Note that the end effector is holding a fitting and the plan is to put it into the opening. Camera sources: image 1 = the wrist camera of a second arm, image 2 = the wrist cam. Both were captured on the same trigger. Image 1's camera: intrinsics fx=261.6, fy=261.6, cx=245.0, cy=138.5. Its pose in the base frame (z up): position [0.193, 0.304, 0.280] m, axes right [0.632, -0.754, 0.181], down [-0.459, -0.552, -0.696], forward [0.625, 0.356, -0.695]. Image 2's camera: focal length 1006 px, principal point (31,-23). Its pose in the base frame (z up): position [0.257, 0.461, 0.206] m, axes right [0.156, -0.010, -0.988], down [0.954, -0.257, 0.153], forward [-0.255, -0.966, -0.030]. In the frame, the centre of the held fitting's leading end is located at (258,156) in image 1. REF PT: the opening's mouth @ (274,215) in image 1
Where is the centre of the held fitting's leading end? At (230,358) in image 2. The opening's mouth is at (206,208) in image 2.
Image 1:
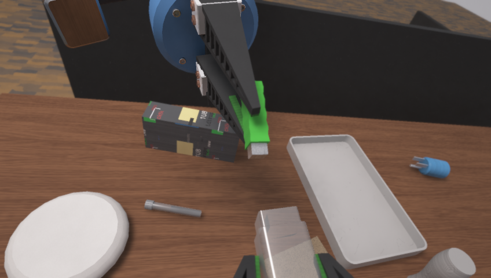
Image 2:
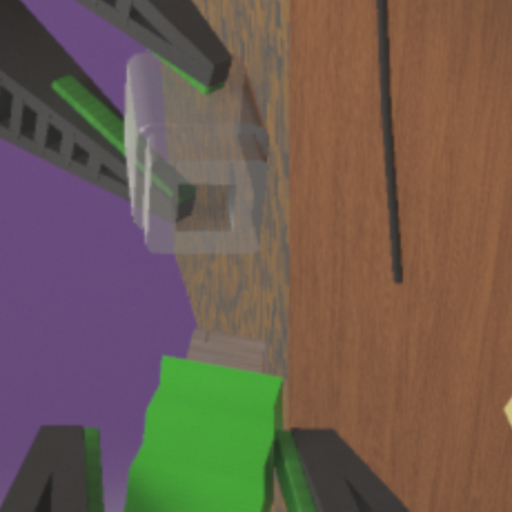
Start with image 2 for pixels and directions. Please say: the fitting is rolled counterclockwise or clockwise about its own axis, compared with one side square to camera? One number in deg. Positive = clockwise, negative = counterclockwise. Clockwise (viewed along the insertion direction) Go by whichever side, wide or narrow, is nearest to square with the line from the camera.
-9.6

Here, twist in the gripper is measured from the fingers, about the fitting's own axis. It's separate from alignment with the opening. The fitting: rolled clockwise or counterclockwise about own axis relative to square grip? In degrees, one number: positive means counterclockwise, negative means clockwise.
5.8
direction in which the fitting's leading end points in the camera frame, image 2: [0.33, -0.44, 0.84]
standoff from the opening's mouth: 0.029 m

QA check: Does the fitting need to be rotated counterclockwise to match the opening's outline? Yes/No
No

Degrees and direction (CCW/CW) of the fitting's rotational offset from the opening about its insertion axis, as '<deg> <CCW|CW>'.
5.4 CCW
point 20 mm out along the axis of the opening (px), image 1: (265,174)
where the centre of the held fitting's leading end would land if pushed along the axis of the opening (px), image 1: (271,215)
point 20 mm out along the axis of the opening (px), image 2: (228,310)
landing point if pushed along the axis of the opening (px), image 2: (197,198)
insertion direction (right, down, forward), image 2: [0.02, -0.42, 0.91]

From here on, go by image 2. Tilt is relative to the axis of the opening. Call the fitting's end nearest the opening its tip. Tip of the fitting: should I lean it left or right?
Left.

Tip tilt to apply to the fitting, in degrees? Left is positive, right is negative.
+18.1°
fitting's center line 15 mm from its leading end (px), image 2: (206,471)
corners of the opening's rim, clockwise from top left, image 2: (178,183), (237,184), (233,231), (175,231)
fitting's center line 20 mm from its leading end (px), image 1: (254,118)

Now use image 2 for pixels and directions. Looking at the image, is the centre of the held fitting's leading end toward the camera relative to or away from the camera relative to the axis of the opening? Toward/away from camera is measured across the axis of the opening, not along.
toward

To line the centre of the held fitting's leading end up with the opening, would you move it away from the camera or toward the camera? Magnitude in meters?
away, 0.002 m
